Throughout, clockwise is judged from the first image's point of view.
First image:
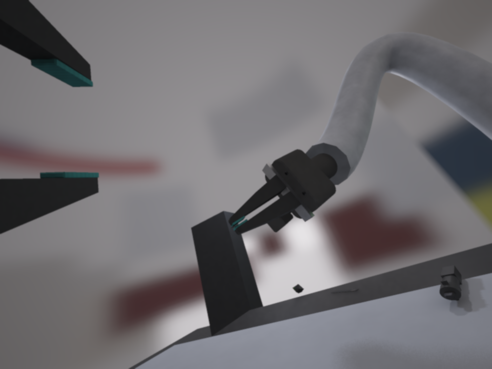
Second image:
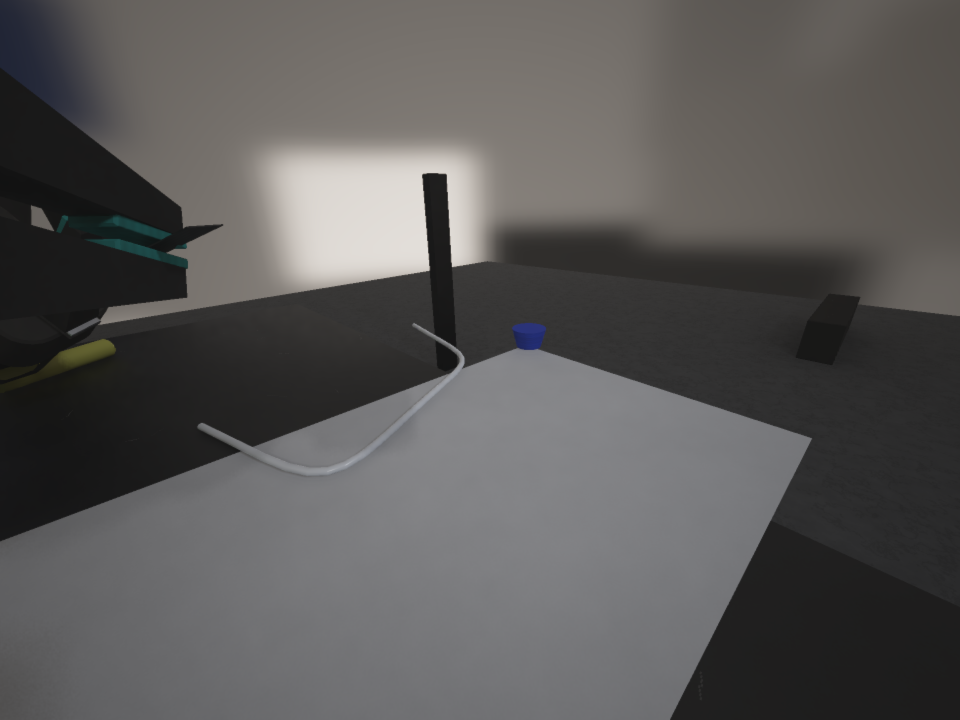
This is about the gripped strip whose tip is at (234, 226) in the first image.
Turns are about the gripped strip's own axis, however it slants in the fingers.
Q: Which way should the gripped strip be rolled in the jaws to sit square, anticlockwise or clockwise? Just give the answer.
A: anticlockwise
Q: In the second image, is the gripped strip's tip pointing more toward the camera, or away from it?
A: away
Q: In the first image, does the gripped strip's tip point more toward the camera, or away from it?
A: toward
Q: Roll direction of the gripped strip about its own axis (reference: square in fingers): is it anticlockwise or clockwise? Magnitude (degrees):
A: 19° clockwise
